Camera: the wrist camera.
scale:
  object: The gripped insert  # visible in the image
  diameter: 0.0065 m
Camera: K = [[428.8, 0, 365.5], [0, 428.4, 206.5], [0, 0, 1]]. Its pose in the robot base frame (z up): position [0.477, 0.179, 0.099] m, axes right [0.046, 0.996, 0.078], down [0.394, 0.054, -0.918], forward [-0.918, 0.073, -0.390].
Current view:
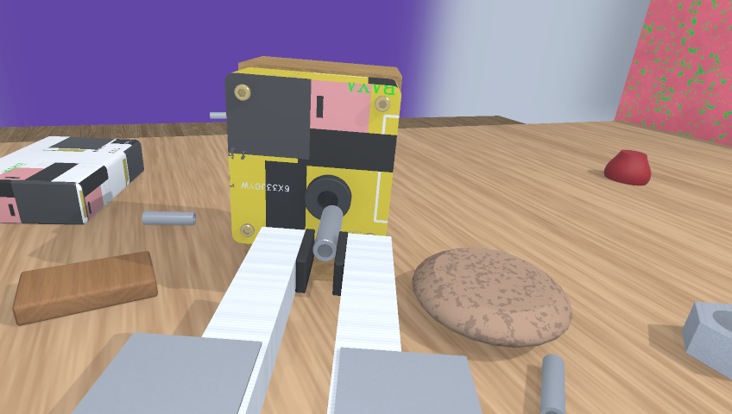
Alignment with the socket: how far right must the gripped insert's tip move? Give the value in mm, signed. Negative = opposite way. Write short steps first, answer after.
Tip at (332, 214), socket at (327, 200)
Gap along the axis ≈ 7.6 mm
Pushed straight in, it lands at (334, 205)
Its miss has a component of 7.9 px right
Scale that way ≈ 3.06 px/mm
Offset = 7.9 / 3.06 = 2.6 mm
So: -2.6
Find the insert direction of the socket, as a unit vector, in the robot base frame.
[-1.00, 0.06, 0.00]
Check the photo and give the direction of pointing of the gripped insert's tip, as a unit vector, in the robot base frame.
[-1.00, 0.06, 0.00]
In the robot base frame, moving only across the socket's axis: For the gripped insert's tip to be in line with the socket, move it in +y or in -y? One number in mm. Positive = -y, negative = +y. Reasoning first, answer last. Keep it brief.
Move right ≈ -2.6 mm, along [0.06, 0.98, -0.16]
Move away from the camera ≈ -1.1 mm, along [-0.01, -0.16, -0.99]
y: -2.6 × 0.98 + -1.1 × -0.16 = -2.4 mm
So: 2.4
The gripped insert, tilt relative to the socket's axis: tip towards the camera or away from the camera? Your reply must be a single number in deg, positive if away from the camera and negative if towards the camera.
0
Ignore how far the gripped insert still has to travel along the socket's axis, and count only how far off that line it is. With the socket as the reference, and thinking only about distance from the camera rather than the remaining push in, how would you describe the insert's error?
Further from the camera than the target
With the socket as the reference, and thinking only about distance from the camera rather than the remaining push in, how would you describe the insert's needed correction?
Closer to the camera
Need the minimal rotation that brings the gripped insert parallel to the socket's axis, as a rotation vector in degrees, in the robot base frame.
[0, 0, 0]
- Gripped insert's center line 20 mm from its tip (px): (326, 244)
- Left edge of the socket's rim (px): (317, 198)
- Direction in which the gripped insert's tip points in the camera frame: [0.01, -0.39, 0.92]
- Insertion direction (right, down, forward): [0.01, -0.39, 0.92]
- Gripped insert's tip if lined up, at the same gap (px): (325, 209)
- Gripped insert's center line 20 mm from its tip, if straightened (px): (326, 245)
